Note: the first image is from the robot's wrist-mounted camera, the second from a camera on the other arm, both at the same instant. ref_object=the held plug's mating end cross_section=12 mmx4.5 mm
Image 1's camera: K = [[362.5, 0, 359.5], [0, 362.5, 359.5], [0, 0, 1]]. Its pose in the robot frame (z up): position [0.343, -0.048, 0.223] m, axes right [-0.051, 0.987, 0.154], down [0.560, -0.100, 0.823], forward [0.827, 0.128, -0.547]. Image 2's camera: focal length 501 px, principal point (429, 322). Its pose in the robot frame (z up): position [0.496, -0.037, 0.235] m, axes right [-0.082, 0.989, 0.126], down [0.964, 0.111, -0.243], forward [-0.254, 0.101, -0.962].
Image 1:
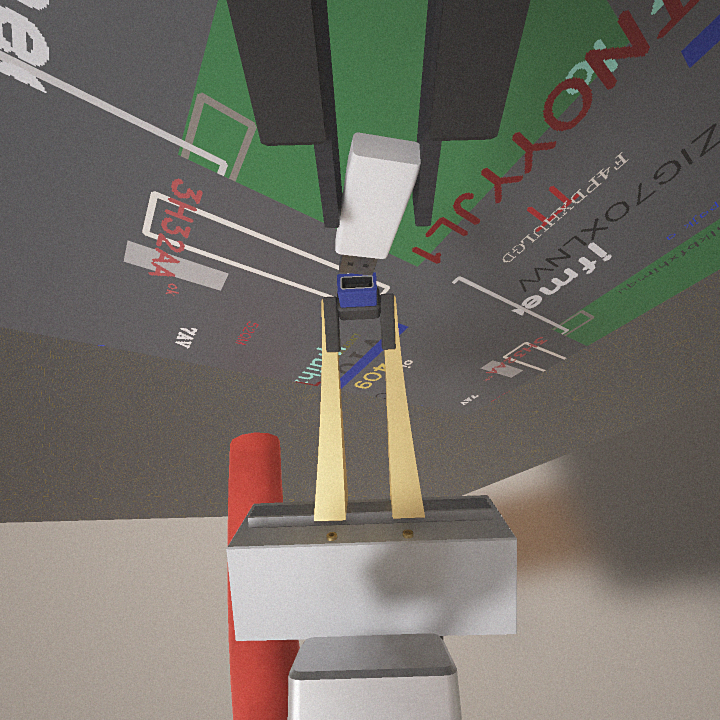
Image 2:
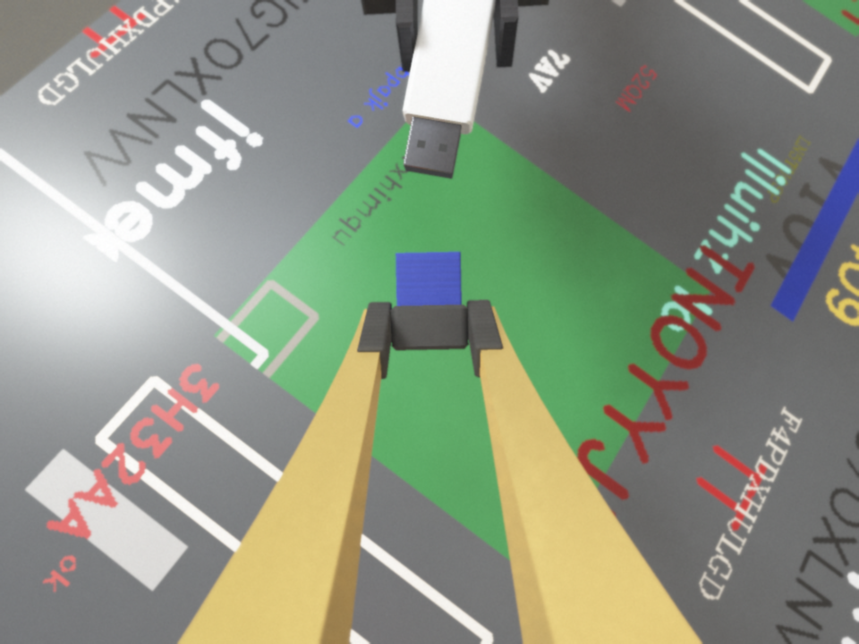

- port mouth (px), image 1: (356, 282)
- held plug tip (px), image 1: (355, 268)
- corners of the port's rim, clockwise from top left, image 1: (341, 277), (371, 276), (372, 286), (341, 288)
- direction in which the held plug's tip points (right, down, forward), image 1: [-0.16, 0.34, 0.93]
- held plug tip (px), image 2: (428, 172)
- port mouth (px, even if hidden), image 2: (428, 254)
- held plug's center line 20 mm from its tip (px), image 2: (443, 91)
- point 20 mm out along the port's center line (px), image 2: (426, 176)
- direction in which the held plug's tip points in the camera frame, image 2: [-0.19, 0.98, -0.01]
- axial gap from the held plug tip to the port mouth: 19.2 mm
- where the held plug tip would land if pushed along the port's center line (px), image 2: (429, 251)
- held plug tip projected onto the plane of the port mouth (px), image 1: (358, 295)
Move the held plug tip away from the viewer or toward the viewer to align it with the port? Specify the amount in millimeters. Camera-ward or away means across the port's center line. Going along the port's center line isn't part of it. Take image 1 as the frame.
6.2 mm away
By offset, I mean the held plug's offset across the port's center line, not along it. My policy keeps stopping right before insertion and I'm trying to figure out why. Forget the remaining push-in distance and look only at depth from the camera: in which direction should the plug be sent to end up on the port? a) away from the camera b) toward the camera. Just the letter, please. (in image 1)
a
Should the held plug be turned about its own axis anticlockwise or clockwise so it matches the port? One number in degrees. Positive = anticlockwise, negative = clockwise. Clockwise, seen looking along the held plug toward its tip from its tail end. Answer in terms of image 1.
3
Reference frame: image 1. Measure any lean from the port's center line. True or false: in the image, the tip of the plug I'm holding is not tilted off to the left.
False
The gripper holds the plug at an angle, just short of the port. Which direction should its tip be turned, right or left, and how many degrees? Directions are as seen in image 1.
Right, 12 degrees
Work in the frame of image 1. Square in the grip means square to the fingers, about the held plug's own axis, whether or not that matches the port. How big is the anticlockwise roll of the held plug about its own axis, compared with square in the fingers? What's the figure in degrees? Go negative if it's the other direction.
0
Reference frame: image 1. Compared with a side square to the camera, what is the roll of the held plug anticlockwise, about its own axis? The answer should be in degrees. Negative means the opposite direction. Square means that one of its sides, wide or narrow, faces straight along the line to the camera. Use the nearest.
12
